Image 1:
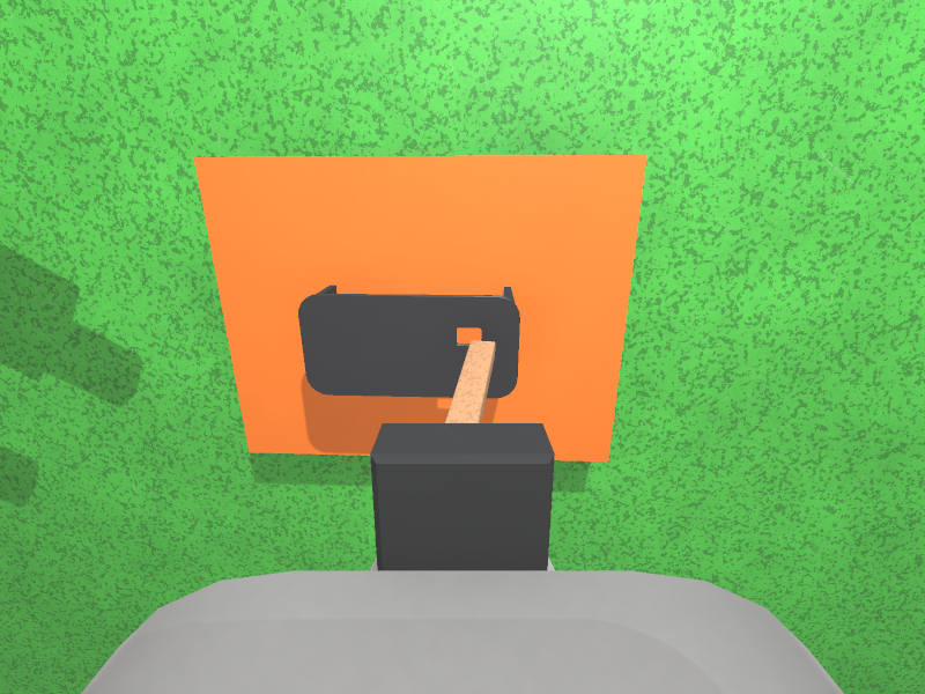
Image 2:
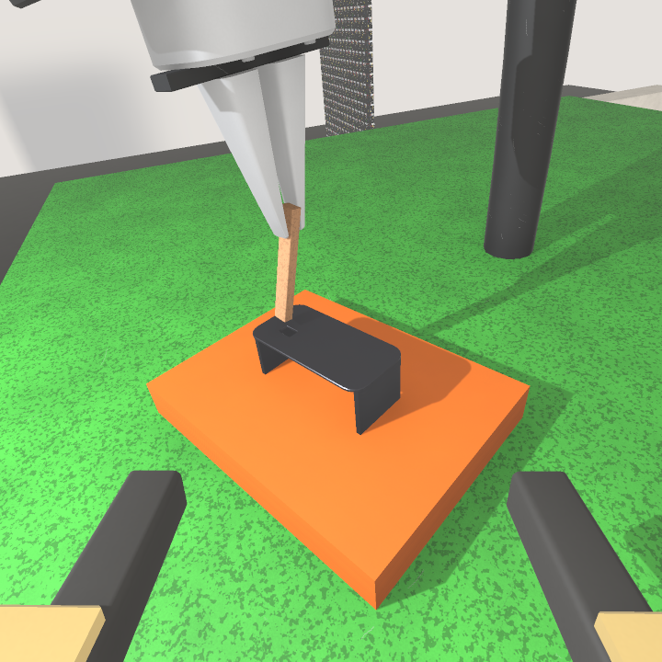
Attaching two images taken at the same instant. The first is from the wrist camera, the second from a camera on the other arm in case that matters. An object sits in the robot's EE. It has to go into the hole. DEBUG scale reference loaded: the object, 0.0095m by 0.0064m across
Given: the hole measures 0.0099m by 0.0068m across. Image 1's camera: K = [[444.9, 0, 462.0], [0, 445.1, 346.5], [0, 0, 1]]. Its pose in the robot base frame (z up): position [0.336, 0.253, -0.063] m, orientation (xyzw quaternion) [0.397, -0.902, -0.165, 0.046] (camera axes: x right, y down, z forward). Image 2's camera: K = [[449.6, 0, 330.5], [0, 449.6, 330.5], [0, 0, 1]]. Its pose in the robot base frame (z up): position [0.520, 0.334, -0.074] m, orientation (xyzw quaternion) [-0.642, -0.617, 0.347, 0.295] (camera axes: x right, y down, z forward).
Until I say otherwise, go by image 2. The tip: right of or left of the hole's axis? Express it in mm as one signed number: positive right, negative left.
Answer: -1.4
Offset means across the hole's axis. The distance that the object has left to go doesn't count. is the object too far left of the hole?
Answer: yes
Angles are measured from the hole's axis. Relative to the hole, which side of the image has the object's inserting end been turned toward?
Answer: Left
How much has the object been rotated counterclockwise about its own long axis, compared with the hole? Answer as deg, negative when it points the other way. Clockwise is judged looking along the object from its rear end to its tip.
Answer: 0
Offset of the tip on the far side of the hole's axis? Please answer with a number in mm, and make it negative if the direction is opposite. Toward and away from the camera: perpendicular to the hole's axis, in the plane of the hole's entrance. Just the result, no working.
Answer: 6.0
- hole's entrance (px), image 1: (468, 336)
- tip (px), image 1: (482, 348)
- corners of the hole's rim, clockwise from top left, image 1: (456, 328), (481, 328), (481, 344), (456, 344)
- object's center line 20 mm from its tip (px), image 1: (475, 376)
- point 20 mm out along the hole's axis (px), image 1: (466, 354)
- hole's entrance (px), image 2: (288, 331)
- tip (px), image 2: (283, 317)
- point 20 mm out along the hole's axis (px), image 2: (283, 303)
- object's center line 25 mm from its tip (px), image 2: (285, 280)
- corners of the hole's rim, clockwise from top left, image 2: (278, 331), (286, 325), (297, 331), (289, 336)
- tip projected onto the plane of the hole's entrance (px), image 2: (285, 326)
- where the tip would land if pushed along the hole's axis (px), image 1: (482, 342)
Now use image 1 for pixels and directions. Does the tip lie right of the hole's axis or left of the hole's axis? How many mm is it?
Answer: 5.8 mm right
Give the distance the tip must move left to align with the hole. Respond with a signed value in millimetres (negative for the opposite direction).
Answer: 5.8
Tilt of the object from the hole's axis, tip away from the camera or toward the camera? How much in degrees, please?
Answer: 10° toward
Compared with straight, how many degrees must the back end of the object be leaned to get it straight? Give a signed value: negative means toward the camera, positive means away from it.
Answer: -10°
